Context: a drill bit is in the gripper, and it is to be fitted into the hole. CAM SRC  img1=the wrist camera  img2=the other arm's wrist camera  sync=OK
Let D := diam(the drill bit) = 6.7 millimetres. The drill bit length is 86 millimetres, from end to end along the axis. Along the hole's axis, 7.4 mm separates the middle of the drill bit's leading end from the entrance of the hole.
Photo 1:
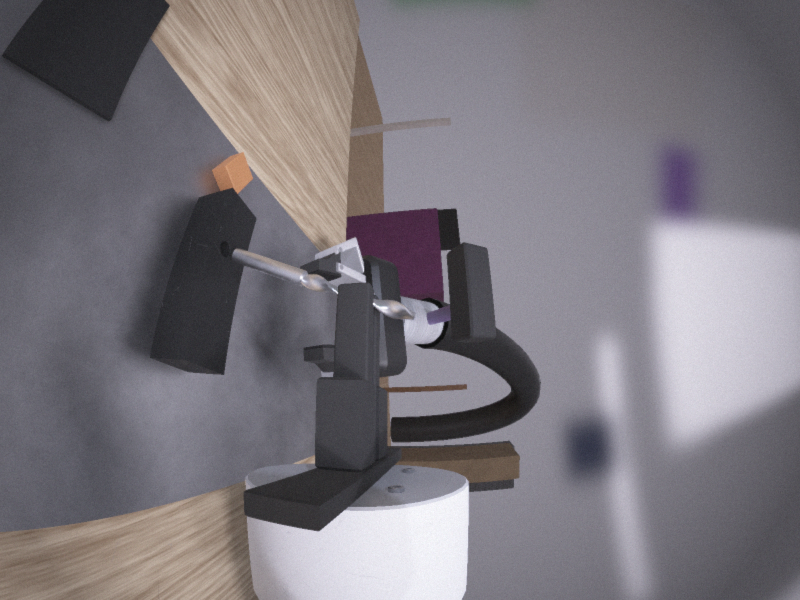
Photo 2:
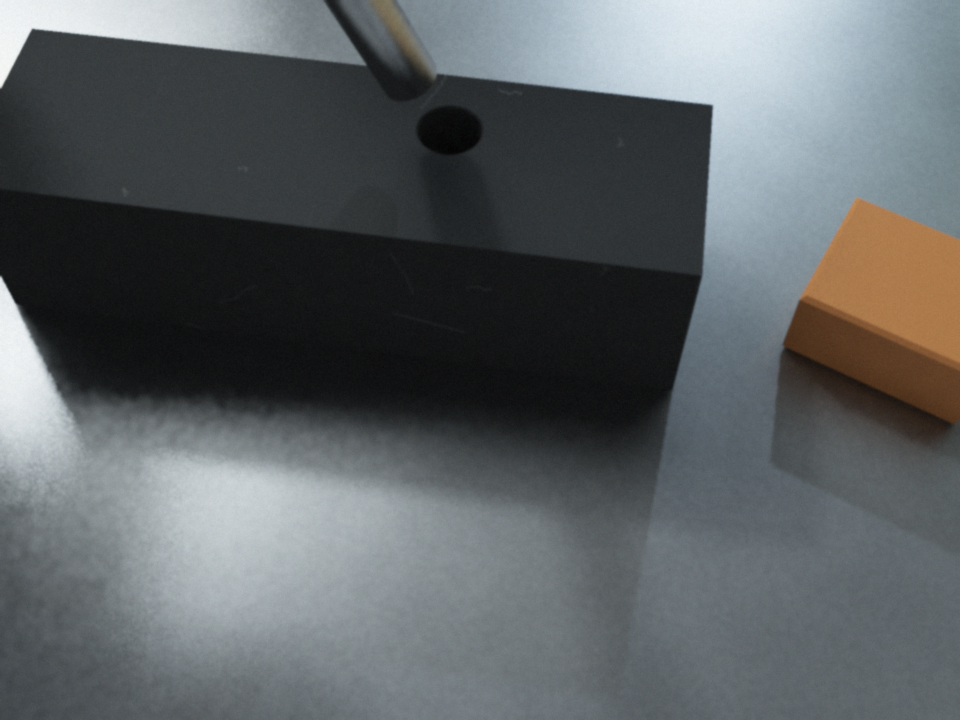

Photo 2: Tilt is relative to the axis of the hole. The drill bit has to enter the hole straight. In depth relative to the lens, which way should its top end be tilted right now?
Away from the lens
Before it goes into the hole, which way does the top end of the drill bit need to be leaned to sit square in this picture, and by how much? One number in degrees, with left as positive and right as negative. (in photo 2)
-22°
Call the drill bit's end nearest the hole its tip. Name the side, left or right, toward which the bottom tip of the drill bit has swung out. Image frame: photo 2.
right
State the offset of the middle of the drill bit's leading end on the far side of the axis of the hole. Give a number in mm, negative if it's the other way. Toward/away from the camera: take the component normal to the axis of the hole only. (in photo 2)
+1
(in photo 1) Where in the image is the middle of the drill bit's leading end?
(235, 254)
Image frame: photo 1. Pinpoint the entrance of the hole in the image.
(225, 248)
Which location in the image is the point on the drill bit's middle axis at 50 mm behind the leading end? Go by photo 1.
(329, 287)
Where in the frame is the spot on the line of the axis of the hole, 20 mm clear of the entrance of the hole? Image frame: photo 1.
(259, 243)
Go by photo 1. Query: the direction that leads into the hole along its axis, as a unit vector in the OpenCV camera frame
[-0.99, 0.06, 0.13]
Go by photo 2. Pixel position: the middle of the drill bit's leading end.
(412, 81)
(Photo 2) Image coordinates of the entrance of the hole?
(449, 129)
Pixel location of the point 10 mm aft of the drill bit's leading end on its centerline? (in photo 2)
(375, 23)
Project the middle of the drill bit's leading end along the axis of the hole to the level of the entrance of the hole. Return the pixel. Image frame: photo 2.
(414, 127)
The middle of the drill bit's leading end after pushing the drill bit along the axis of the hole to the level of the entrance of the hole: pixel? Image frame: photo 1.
(223, 256)
